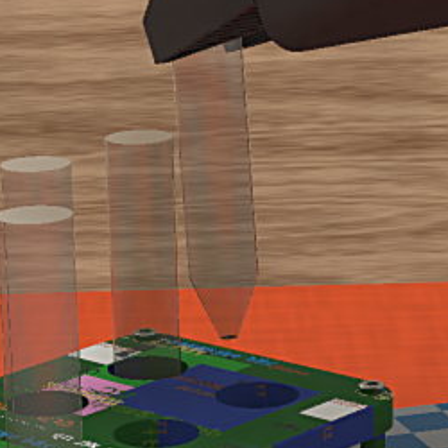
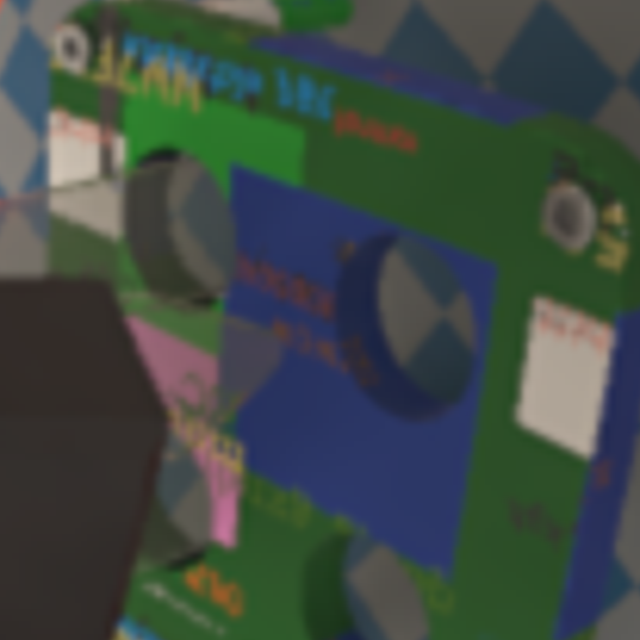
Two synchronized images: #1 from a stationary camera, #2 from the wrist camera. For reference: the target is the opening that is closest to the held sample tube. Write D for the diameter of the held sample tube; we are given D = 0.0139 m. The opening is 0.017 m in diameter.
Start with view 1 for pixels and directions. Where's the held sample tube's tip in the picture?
(228, 337)
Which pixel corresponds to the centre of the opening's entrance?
(256, 394)
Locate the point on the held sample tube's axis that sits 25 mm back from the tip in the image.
(219, 214)
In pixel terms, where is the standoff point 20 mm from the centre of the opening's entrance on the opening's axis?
(254, 298)
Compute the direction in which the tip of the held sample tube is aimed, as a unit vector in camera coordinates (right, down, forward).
[0.09, 0.98, 0.18]
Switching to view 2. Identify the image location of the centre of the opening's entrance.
(402, 328)
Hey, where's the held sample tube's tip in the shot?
(269, 348)
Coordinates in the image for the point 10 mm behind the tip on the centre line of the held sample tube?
(181, 369)
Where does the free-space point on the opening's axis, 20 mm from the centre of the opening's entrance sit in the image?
(248, 379)
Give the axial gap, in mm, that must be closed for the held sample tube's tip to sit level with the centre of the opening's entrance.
11 mm
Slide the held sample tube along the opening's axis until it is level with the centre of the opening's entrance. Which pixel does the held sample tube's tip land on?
(353, 321)
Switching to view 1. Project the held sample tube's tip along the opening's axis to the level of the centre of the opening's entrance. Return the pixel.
(230, 391)
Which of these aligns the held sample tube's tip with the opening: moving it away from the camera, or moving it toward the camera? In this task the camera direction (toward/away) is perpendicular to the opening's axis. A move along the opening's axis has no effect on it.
Toward
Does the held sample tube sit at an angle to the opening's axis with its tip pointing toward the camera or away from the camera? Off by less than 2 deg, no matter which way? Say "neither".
Toward
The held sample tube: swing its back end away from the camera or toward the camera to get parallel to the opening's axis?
Toward
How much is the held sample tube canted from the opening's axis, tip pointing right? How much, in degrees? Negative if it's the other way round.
3
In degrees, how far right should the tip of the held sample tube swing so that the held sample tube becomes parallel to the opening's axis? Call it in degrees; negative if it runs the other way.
-3
